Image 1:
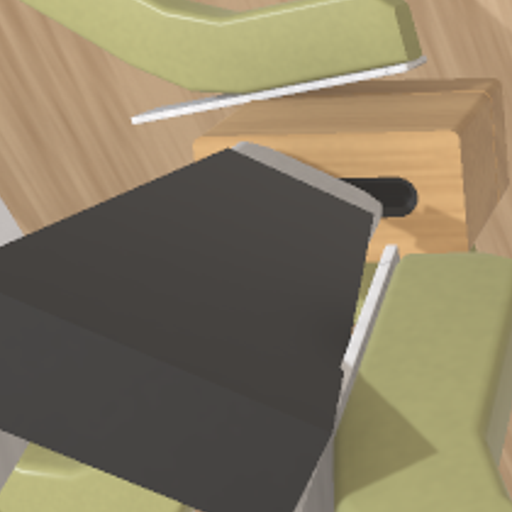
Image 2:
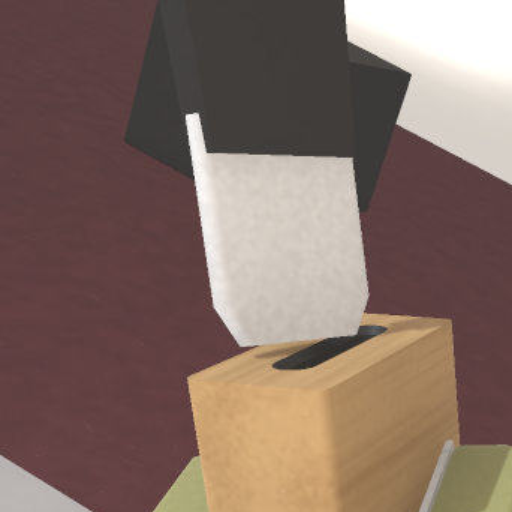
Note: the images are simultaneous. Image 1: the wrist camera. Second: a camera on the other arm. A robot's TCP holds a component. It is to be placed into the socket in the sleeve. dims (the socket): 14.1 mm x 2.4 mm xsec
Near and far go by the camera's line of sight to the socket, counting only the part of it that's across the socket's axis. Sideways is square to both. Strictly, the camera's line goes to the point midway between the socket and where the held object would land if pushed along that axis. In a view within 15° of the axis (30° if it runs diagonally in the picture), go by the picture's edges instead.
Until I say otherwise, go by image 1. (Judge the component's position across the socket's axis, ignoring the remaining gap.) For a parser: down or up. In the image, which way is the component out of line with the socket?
up
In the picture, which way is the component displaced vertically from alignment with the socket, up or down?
Up
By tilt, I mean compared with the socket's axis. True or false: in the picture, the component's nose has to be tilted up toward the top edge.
True
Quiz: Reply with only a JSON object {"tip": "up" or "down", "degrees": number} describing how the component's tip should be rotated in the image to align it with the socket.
{"tip": "up", "degrees": 7}
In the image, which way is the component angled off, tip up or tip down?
Tip down
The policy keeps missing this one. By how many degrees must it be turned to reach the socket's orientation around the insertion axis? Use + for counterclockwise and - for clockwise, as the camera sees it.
29°
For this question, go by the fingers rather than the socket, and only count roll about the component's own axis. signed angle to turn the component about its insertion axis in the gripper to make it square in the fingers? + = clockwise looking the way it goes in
-29°
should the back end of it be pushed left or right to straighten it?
left
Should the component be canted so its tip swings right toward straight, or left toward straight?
Right
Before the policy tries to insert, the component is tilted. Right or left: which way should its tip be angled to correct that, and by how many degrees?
Right, 9 degrees
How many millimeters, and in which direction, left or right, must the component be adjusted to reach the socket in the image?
1 mm, right
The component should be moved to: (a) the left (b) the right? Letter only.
b
